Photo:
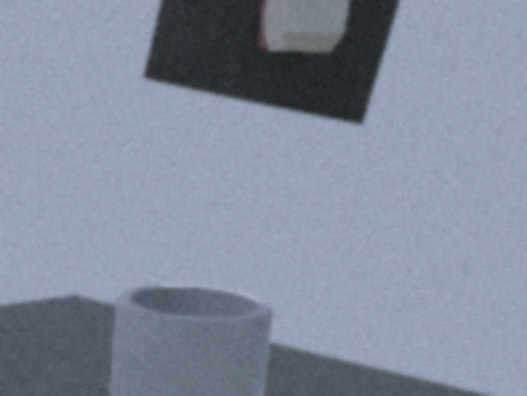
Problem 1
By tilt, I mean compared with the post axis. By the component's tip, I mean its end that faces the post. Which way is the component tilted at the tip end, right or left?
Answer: Left
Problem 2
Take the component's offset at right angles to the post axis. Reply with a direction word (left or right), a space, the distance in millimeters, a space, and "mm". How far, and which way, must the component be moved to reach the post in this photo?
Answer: left 4.7 mm
